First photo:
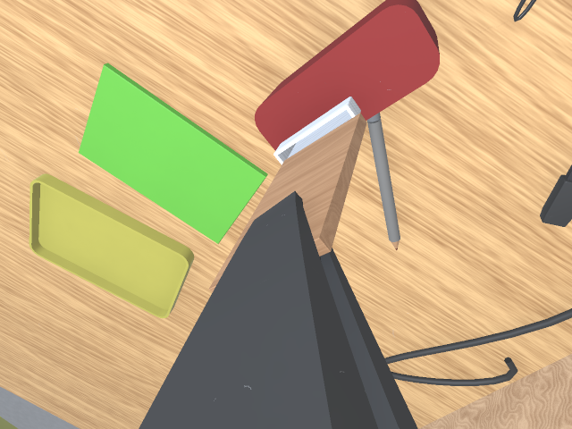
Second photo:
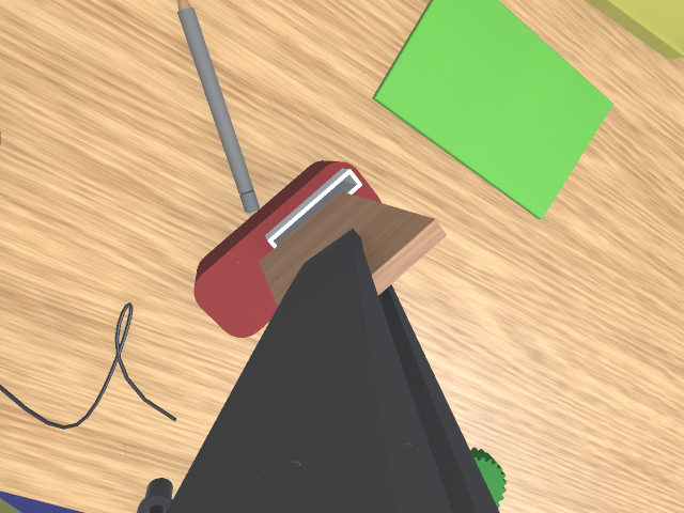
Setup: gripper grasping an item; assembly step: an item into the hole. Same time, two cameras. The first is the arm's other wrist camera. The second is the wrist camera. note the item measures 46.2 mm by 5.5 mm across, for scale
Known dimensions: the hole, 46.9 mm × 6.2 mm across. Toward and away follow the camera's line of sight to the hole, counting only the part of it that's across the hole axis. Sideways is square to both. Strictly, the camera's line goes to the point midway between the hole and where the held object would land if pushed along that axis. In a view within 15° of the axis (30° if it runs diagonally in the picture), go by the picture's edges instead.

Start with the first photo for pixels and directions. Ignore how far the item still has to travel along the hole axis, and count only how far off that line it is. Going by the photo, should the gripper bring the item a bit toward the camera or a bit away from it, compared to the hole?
A bit away from the camera, 8.6 mm.
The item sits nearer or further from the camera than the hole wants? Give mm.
Nearer, 8.6 mm.
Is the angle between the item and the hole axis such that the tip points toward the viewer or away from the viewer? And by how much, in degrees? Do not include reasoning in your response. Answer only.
0°
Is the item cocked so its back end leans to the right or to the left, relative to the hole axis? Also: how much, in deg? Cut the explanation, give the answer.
0°
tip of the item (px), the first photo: x=323, y=142
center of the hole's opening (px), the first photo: x=313, y=138
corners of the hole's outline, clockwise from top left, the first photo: x=277, y=155, x=346, y=109, x=353, y=119, x=284, y=163
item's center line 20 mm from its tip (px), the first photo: x=315, y=160
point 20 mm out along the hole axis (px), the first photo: x=304, y=154
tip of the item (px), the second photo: x=304, y=230
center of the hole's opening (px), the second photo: x=315, y=212
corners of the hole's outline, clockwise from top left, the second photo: x=272, y=240, x=349, y=174, x=357, y=184, x=281, y=250
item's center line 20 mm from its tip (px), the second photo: x=313, y=238
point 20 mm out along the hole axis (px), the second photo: x=324, y=217
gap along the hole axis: 1.61 cm
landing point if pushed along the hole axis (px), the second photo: x=298, y=225
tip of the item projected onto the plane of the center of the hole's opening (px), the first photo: x=329, y=129
